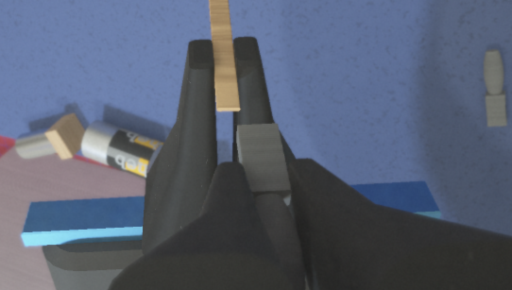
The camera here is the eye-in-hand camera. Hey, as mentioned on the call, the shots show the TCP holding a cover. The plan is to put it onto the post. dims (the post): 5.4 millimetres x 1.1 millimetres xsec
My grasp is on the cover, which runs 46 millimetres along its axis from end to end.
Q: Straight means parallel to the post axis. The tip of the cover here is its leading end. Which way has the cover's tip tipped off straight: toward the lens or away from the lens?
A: Away from the lens, by 2°.
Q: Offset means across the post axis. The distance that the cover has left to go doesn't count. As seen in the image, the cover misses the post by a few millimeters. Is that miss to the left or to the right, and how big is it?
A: To the right, 5.9 mm
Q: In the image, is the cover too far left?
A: No
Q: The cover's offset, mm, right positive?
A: 5.9 mm
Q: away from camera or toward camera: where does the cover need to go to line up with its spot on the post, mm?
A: toward camera, 8.1 mm
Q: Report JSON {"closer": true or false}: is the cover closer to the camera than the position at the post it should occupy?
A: {"closer": false}
